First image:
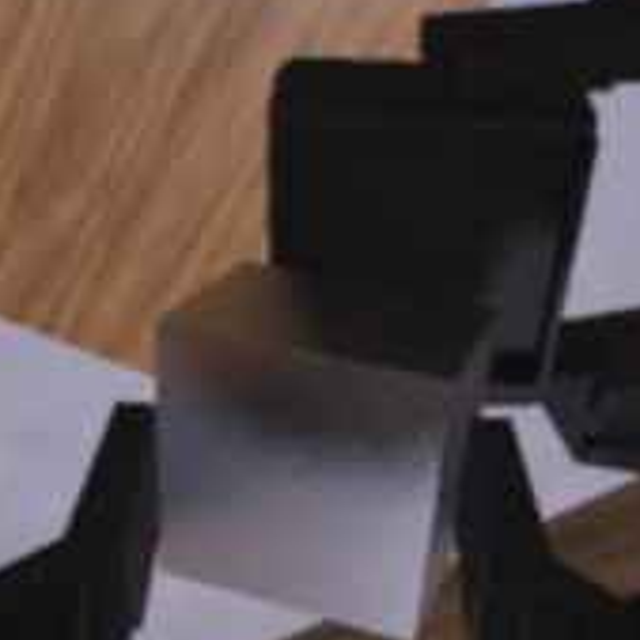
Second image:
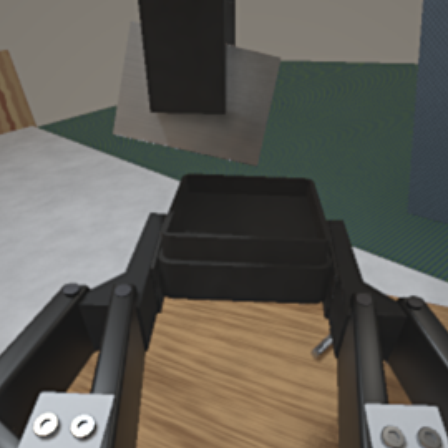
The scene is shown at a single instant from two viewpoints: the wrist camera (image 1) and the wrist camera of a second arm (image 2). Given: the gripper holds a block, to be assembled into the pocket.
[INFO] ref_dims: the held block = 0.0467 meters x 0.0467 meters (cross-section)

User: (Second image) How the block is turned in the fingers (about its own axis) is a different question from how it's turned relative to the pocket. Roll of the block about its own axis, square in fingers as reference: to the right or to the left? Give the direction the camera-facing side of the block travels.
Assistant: left
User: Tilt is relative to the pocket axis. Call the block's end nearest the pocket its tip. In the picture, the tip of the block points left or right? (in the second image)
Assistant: left
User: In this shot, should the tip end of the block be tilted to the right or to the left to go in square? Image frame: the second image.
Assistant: It should be tilted to the right.
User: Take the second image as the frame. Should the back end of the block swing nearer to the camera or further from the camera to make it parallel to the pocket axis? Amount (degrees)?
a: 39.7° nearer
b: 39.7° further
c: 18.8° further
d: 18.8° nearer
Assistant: d
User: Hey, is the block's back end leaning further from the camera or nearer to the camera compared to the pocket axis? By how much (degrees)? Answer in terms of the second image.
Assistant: further, 18.8°
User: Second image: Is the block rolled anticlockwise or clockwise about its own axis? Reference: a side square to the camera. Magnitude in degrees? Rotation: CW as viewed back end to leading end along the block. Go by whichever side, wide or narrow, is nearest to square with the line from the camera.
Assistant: clockwise, 6.1°
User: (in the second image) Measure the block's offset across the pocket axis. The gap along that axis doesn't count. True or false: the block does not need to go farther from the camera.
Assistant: True
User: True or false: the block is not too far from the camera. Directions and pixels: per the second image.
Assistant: False
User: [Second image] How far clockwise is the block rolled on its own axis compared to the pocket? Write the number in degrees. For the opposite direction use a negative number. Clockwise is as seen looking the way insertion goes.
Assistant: +0.5
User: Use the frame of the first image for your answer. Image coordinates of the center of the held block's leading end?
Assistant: (355, 404)
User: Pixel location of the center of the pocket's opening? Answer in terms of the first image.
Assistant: (422, 267)
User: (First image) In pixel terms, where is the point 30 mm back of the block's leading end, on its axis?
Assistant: (297, 477)
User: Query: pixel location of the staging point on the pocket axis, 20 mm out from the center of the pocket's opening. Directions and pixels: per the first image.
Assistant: (429, 325)
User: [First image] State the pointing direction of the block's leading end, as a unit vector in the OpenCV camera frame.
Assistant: [0.34, -0.47, 0.82]
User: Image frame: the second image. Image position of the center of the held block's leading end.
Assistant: (193, 152)
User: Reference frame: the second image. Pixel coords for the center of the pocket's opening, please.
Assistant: (247, 202)
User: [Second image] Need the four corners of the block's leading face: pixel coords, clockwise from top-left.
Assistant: (112, 134), (257, 166), (252, 165), (144, 141)
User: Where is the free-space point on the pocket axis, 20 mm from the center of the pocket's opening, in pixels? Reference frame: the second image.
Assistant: (249, 149)
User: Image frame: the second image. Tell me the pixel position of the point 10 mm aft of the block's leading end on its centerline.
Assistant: (198, 125)
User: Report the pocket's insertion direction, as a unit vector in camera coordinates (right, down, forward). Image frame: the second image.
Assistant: [-0.04, 0.86, 0.51]
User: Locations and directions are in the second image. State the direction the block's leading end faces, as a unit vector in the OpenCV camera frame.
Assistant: [-0.22, 0.96, 0.19]
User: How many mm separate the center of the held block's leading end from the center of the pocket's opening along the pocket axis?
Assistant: 14.5 mm
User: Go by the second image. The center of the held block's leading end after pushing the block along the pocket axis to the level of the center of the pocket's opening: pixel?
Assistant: (194, 188)
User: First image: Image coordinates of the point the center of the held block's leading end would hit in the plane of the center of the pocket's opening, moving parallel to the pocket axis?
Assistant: (355, 360)
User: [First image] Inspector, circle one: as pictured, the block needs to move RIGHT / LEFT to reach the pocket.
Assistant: Right
